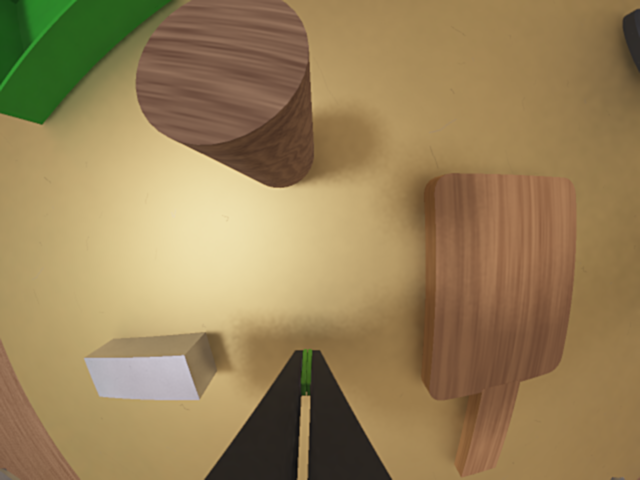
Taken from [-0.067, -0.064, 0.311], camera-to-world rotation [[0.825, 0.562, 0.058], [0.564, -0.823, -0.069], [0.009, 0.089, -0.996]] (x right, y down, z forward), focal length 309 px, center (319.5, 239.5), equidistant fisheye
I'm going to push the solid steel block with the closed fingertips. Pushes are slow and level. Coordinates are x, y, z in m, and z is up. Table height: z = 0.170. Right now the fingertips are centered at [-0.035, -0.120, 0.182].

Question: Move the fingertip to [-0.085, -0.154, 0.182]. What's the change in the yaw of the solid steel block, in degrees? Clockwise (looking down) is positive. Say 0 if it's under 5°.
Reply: -6

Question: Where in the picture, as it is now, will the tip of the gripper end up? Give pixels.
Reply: [182, 348]

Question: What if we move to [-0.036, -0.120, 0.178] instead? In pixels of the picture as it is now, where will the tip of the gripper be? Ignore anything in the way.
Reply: [305, 349]

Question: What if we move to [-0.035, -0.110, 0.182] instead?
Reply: [320, 338]

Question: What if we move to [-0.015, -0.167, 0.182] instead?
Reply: [289, 436]

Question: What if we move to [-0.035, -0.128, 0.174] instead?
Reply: [298, 359]

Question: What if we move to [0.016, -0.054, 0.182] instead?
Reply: [474, 296]

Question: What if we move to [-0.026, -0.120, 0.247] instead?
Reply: [327, 465]
